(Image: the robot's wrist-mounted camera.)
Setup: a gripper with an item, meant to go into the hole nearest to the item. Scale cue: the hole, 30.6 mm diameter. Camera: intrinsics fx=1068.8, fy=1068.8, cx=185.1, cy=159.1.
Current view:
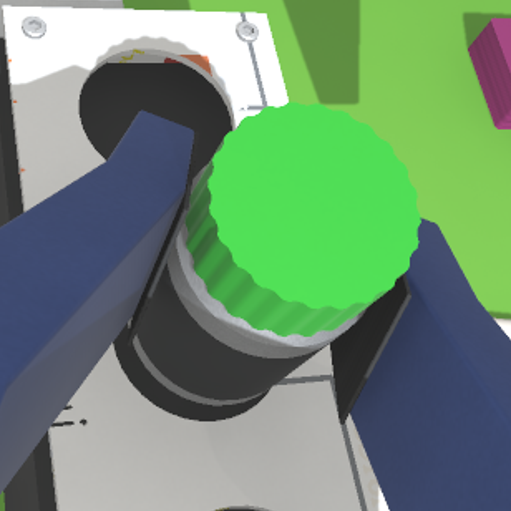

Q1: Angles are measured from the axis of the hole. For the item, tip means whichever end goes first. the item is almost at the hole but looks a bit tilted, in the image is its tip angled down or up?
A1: its tip is angled up.
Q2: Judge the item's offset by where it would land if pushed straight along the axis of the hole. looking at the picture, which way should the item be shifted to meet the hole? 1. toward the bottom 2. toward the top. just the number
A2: 2
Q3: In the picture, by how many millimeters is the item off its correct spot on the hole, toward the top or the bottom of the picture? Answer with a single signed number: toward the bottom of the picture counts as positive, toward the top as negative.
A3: +0.9 mm
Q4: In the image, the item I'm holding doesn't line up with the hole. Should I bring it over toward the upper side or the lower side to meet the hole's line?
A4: upper
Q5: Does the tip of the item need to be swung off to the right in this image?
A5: No.
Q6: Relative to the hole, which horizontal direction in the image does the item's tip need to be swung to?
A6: Left
